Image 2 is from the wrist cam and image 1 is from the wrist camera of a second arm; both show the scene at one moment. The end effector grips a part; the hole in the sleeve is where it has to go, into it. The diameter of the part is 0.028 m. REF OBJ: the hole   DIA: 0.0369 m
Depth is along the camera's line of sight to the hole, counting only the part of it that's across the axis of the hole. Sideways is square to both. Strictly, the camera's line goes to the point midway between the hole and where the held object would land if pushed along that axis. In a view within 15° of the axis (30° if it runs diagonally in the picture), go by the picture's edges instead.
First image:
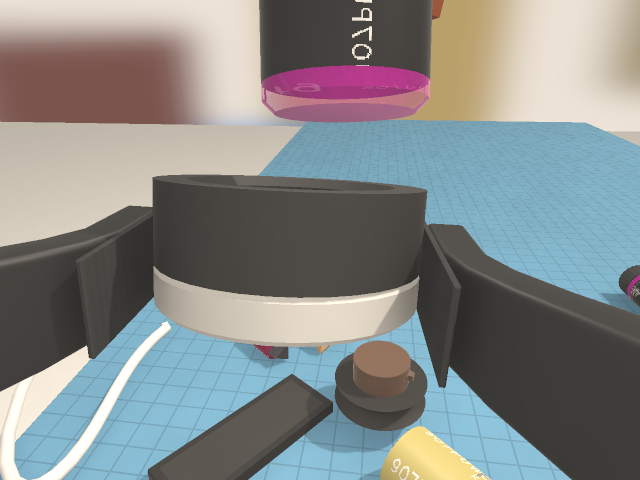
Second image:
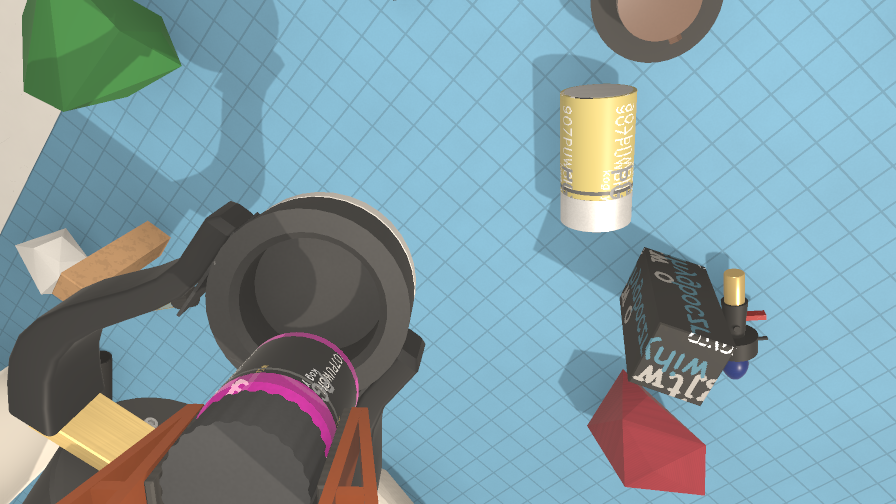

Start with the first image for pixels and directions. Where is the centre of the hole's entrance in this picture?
[292, 182]
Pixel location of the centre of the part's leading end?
[344, 114]
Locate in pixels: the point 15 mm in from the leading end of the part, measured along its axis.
[344, 21]
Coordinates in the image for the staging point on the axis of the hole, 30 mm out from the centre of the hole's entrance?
[298, 22]
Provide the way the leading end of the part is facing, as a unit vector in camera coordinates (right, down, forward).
[0.01, 0.99, 0.14]
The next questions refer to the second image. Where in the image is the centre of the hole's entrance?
[307, 309]
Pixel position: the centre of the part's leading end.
[303, 383]
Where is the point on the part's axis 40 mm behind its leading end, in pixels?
[242, 479]
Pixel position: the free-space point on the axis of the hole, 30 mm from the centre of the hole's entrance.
[273, 361]
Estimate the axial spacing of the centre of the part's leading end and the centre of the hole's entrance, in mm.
12.5 mm
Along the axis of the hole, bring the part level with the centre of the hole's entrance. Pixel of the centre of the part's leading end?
[314, 360]
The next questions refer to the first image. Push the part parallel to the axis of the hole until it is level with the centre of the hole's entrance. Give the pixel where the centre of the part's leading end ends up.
[340, 187]
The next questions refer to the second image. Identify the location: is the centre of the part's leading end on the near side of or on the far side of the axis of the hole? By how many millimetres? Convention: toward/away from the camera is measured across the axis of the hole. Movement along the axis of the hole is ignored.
Far side, 12.0 mm
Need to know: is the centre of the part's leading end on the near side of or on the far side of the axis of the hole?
Far side
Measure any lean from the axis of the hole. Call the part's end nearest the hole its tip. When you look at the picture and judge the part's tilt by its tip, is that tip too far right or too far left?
The tip is too far right.
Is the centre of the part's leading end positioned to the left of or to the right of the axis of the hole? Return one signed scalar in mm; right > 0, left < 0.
8.2
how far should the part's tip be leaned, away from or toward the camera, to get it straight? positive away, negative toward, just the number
-2°
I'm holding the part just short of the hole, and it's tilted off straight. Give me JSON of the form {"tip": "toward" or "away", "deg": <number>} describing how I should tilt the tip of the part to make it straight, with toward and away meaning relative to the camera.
{"tip": "toward", "deg": 2}
